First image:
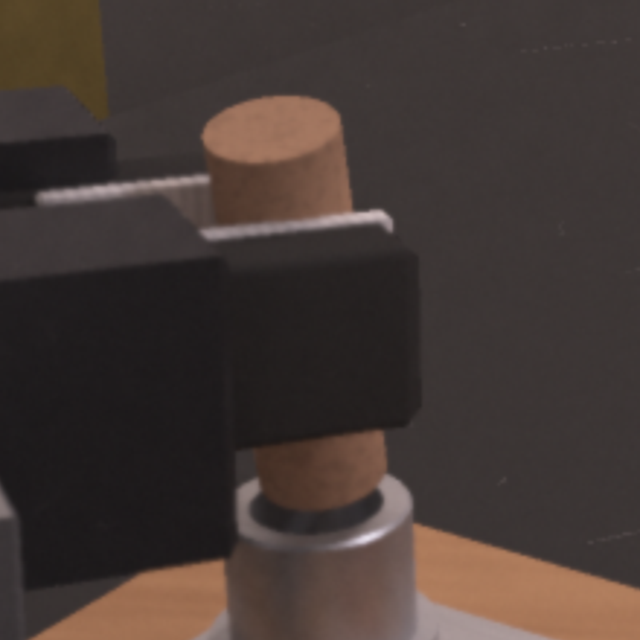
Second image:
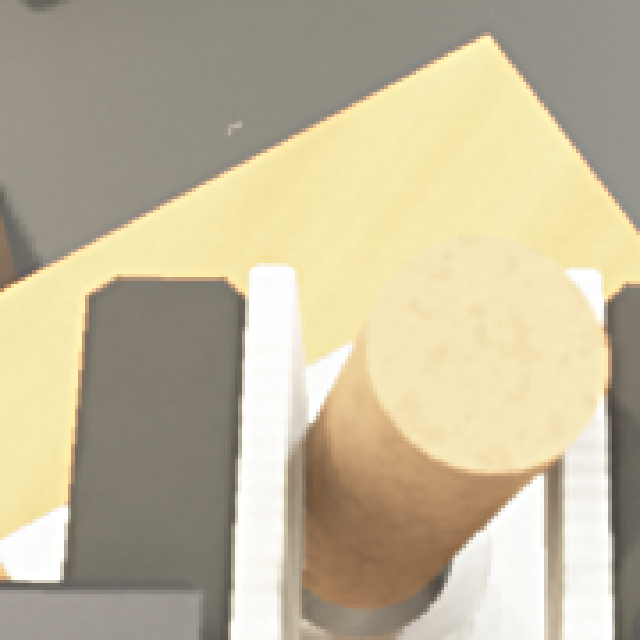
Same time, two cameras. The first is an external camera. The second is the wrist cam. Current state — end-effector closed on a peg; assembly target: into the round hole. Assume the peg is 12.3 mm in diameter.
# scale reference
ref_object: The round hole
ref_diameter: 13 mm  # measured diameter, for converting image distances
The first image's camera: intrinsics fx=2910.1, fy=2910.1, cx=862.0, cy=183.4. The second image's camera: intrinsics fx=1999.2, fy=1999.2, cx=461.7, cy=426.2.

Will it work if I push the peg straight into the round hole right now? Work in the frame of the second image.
Not yet. Swing the peg's top 8 deg left and 6 deg to the far side, pivoting on its lower end. Shift the peg 0.8 mm to the near side. Then slide it straight in.

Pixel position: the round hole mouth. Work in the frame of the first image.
(316, 503)

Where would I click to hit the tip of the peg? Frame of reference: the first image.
(322, 472)

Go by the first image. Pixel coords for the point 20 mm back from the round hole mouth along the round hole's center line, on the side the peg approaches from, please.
(304, 313)

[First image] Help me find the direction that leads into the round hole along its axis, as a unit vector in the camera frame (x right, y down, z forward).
[-0.01, 0.94, 0.35]

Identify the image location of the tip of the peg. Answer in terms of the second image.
(362, 519)

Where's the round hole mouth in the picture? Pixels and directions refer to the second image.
(360, 546)

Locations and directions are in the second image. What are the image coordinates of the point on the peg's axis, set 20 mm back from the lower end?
(419, 444)

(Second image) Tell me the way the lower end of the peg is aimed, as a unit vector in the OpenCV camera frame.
[-0.21, 0.26, 0.94]

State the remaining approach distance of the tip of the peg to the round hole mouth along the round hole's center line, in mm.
3.2 mm

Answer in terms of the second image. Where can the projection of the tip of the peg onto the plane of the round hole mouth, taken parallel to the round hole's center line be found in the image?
(360, 534)

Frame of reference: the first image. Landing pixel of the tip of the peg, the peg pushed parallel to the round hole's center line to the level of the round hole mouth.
(324, 502)
